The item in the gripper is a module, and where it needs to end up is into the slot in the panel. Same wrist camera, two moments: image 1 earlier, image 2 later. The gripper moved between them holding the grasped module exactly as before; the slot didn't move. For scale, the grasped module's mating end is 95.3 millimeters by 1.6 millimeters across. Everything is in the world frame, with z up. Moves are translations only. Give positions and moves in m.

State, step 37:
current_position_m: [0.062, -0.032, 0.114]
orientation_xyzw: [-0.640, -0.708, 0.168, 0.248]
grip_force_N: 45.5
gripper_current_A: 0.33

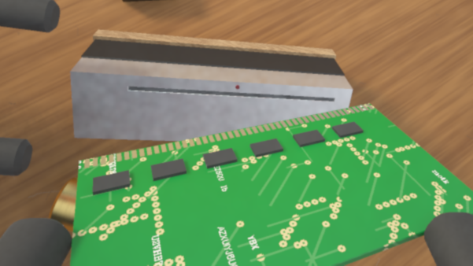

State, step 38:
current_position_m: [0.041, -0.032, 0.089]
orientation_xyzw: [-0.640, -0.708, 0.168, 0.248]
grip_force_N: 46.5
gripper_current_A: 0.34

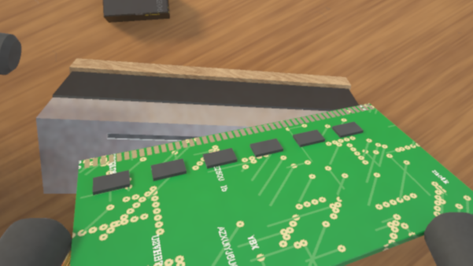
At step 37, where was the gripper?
[0.062, -0.032, 0.114]
